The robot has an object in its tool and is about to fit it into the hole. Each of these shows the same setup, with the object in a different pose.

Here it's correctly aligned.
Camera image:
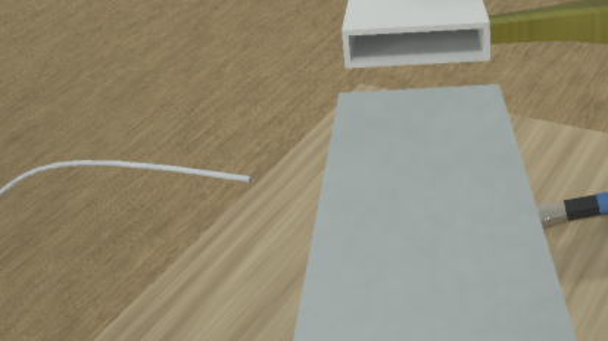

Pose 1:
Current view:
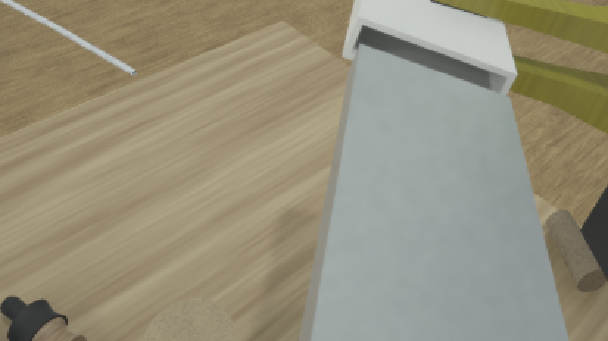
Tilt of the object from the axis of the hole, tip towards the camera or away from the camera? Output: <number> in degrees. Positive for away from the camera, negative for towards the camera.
0

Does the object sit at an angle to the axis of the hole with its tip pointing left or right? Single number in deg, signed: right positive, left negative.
0

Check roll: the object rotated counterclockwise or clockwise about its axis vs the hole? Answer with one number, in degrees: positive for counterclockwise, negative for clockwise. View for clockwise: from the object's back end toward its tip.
0

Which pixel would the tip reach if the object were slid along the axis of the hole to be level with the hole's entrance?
(429, 66)

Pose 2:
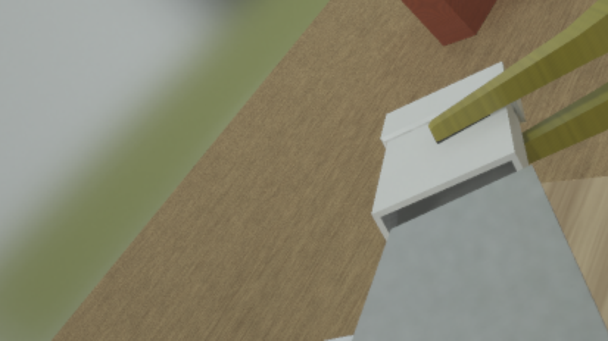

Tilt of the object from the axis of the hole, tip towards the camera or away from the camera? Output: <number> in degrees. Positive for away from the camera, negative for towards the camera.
15

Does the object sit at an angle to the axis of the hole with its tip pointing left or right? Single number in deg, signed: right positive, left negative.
1

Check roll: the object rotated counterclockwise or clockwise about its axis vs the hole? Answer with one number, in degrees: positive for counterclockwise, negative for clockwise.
-1

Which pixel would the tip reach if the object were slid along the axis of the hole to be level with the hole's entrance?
(467, 184)
